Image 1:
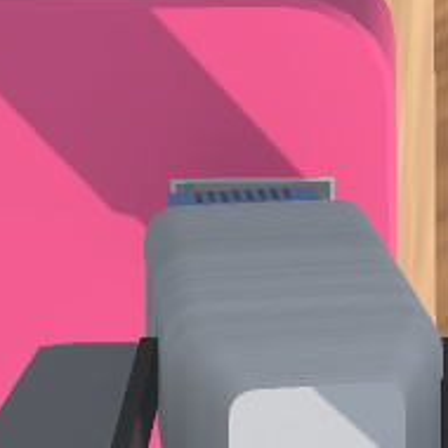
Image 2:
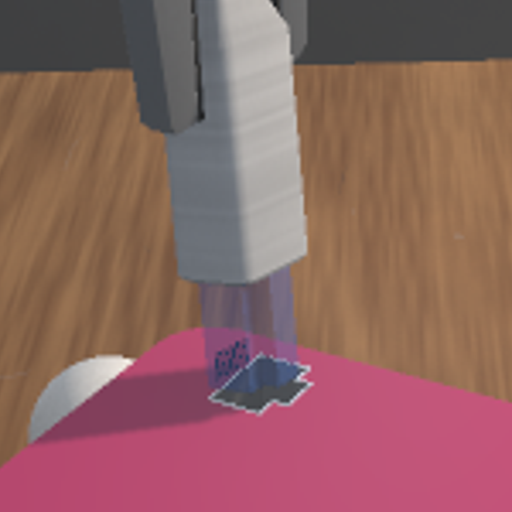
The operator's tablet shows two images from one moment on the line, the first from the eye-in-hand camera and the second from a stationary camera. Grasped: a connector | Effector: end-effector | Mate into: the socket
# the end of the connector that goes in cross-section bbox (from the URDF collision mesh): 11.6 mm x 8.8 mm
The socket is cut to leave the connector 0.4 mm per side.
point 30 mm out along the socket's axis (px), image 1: (226, 396)
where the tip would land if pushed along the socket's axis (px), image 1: (241, 223)
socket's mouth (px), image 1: (253, 225)

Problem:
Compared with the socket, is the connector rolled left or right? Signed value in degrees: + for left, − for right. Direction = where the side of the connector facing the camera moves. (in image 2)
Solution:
+0.8

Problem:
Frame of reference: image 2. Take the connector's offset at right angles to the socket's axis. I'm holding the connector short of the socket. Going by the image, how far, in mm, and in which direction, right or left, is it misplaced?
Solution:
0.7 mm, left

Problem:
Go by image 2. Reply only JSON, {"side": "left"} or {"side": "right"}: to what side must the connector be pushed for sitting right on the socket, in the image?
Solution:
{"side": "right"}
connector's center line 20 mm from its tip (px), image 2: (240, 230)
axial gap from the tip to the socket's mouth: 1.4 mm
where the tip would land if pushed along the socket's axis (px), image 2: (254, 386)
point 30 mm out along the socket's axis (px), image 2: (248, 178)

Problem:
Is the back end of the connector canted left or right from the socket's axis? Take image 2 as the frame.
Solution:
left

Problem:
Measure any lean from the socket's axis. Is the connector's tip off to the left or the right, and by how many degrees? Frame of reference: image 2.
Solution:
The right, 1.9°
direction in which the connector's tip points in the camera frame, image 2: [0.09, 0.98, 0.20]

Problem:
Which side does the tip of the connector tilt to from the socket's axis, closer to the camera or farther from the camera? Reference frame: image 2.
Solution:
closer

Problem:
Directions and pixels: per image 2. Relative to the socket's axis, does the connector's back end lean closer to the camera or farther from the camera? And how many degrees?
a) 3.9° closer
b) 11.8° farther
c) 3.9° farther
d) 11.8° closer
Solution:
b
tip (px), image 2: (254, 377)
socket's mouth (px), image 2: (259, 383)
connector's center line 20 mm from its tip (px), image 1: (264, 297)

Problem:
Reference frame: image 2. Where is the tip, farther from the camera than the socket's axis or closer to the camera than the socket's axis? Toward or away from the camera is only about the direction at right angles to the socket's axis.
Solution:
closer

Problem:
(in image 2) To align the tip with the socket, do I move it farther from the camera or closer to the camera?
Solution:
farther
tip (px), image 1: (240, 230)

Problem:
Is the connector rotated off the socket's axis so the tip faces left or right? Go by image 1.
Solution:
left

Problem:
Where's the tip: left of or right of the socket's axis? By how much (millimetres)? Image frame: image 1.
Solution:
1.0 mm left

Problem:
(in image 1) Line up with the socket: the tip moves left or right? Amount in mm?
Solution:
1.0 mm right

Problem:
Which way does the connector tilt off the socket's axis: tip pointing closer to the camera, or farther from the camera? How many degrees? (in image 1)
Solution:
9.6° farther

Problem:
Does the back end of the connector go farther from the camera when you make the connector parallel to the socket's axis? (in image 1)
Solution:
yes
